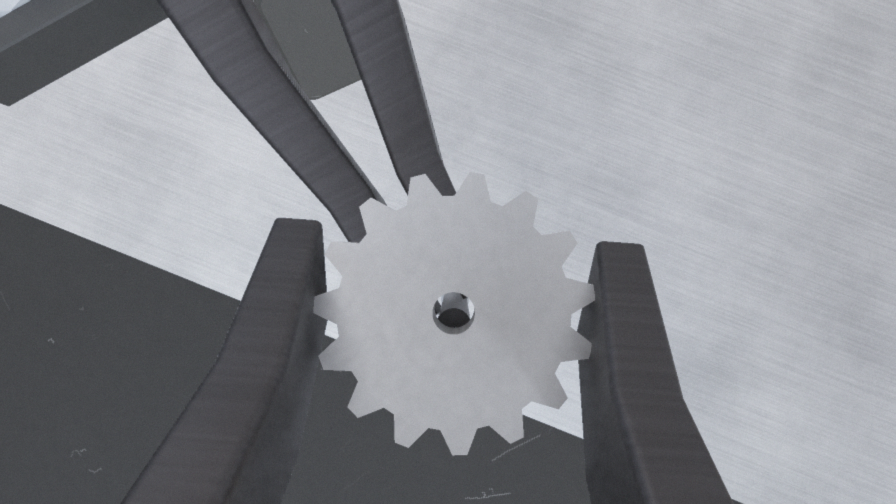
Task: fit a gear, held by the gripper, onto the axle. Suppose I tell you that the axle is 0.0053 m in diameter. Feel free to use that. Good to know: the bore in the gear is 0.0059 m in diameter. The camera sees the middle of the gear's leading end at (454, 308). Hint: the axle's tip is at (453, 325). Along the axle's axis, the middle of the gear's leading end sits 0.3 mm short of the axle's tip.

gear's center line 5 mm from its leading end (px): (453, 310)
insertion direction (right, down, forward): [0.01, -0.01, 1.00]
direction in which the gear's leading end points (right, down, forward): [0.02, -0.01, 1.00]
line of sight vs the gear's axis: 4°
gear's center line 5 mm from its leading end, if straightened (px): (454, 310)
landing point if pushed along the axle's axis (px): (454, 307)
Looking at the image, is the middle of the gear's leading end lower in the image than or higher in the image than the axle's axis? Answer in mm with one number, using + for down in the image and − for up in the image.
-2.7
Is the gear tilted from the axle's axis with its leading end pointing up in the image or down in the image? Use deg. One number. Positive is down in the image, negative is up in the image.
0
